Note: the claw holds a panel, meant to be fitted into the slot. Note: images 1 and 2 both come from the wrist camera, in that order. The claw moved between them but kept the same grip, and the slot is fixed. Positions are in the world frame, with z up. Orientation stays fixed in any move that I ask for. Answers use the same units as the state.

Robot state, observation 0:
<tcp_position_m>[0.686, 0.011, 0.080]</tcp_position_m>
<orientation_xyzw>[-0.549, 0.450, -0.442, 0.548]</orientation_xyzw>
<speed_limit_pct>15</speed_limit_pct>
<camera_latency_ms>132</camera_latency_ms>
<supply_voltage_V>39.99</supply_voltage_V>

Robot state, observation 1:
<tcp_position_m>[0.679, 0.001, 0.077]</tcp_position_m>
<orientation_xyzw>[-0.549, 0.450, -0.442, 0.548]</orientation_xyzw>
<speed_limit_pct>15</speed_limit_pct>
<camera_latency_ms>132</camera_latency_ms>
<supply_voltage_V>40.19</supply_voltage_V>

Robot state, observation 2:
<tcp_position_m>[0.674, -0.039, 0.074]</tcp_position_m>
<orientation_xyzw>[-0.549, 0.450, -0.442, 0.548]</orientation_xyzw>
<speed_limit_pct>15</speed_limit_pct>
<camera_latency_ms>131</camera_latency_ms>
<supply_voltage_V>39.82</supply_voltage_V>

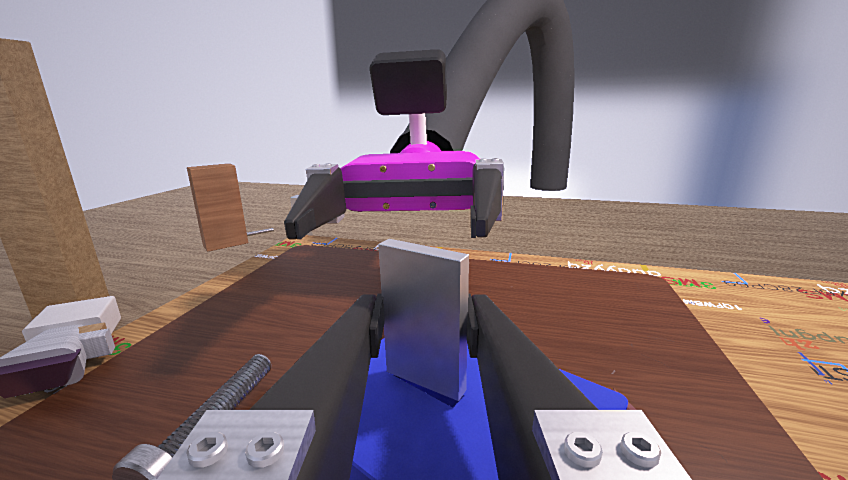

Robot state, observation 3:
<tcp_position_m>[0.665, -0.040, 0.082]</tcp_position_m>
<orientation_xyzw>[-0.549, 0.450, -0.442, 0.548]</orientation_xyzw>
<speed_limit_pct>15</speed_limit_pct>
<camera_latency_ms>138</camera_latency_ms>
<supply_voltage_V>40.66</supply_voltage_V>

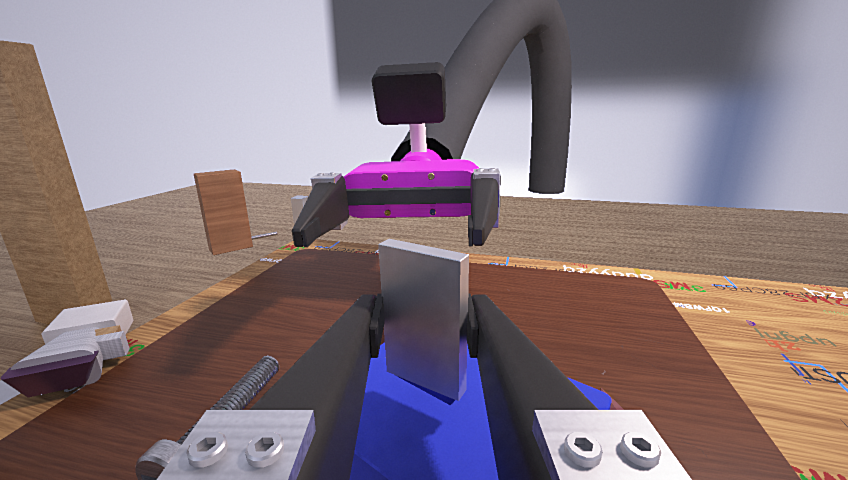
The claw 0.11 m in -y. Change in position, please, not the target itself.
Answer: [0.000, -0.110, 0.000]
